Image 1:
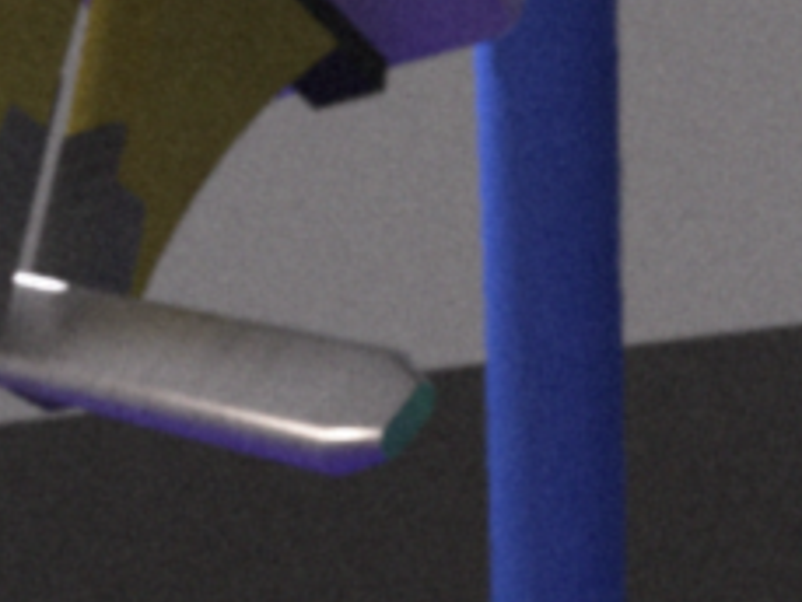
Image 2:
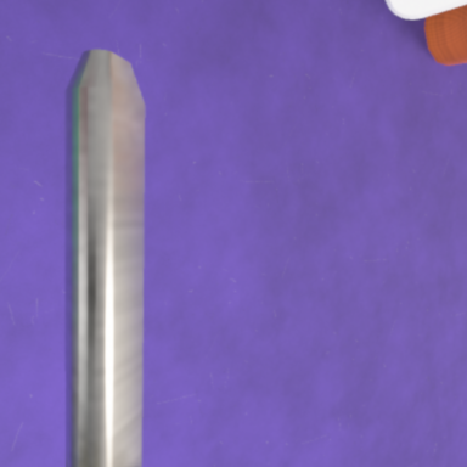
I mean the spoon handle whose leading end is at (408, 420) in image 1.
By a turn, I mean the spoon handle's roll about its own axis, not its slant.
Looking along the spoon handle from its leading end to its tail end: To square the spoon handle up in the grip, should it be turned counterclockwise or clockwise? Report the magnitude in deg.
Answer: 22° counterclockwise
